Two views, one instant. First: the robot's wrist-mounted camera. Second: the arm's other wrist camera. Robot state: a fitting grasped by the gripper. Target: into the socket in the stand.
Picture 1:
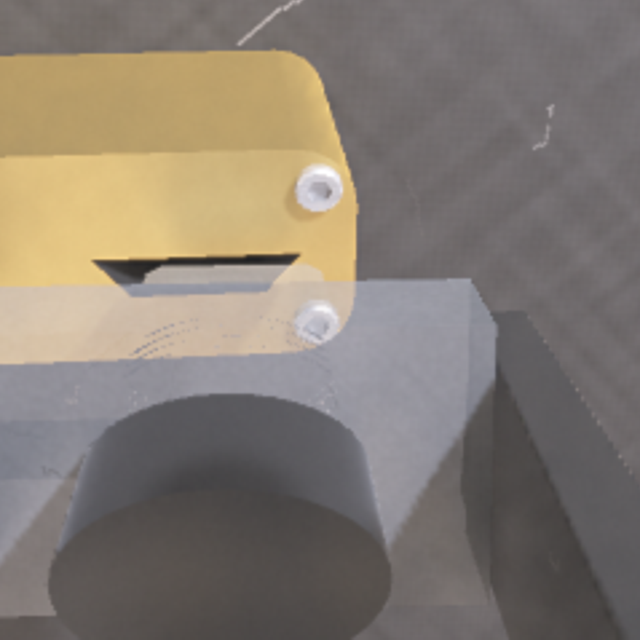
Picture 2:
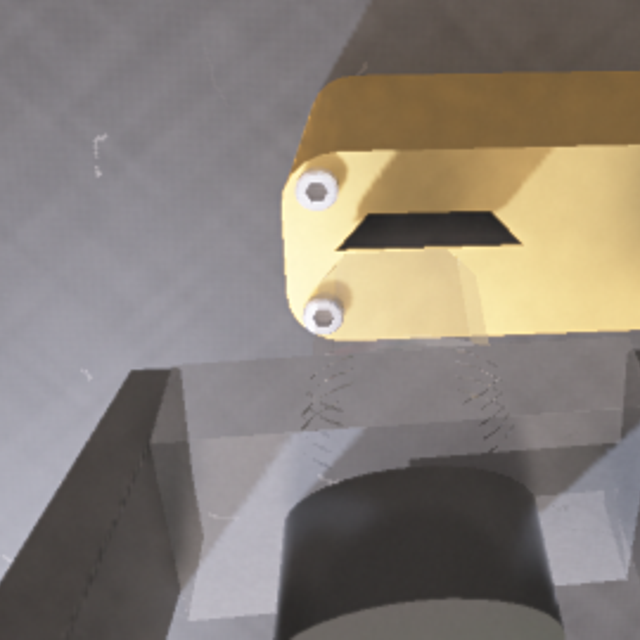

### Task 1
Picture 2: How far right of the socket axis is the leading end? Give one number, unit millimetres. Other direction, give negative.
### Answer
-5.1
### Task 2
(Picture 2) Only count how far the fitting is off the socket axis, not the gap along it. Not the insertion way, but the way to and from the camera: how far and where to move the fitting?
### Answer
2.4 mm closer to the camera
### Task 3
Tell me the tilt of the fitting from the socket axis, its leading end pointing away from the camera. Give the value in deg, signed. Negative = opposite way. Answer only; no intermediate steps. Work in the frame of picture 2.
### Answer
-9
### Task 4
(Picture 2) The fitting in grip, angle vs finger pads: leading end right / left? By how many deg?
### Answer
2° left
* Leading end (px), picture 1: (234, 275)
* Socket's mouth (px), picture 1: (197, 275)
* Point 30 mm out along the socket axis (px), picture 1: (192, 437)
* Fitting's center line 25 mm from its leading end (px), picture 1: (230, 375)
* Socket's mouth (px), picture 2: (429, 230)
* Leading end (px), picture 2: (396, 258)
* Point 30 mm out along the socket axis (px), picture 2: (439, 351)
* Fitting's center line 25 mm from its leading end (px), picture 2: (404, 391)
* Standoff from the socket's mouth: 3.9 mm
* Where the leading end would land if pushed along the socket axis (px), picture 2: (396, 245)
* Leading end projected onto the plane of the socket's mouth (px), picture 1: (234, 259)
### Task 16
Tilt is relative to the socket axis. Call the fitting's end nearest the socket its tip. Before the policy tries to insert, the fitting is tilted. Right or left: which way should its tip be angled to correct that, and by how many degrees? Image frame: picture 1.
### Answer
Left, 2 degrees
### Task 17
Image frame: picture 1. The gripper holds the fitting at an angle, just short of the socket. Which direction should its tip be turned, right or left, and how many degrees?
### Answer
Left, 2 degrees
